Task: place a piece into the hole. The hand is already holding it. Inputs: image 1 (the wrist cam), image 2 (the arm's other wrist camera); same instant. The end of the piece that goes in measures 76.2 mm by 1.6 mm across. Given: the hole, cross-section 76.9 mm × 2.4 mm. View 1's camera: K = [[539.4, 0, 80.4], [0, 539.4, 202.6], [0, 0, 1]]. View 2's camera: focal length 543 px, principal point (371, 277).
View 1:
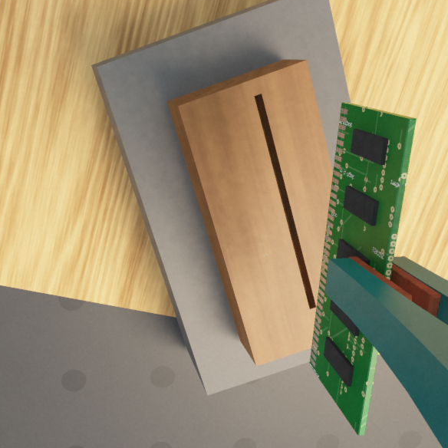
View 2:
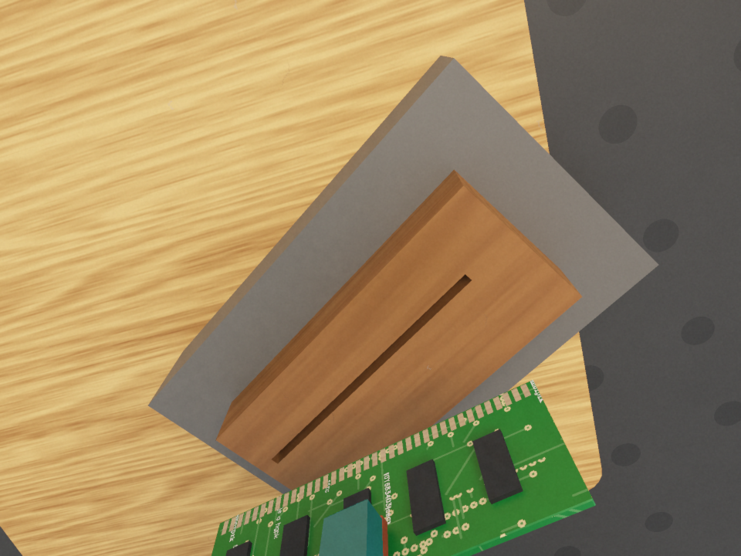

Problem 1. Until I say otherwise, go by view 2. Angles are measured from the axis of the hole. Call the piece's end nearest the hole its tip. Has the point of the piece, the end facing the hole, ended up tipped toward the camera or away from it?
Toward the camera
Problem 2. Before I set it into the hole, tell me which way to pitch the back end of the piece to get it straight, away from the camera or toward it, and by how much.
Toward the camera by 2°
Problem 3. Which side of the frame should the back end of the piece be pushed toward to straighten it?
Left
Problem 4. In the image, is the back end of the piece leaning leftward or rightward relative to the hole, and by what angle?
Rightward, 3°
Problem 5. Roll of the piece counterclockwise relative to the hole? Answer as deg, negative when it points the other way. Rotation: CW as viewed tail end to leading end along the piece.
-19
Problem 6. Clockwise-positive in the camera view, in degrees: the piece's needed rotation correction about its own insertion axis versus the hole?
-19°
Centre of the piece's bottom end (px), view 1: (326, 242)
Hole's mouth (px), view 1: (287, 207)
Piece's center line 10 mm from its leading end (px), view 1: (343, 256)
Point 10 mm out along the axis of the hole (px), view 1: (300, 216)
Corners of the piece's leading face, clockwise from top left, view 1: (340, 108), (346, 108), (315, 359), (309, 359)
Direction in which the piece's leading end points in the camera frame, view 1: [0.01, -0.29, 0.96]
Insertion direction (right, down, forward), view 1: [-0.04, -0.26, 0.96]
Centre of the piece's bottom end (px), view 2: (368, 457)
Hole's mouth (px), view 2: (363, 377)
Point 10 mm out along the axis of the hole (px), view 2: (362, 399)
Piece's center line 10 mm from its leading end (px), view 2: (369, 494)
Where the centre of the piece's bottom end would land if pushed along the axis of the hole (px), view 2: (371, 378)
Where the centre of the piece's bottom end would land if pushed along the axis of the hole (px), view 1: (282, 212)
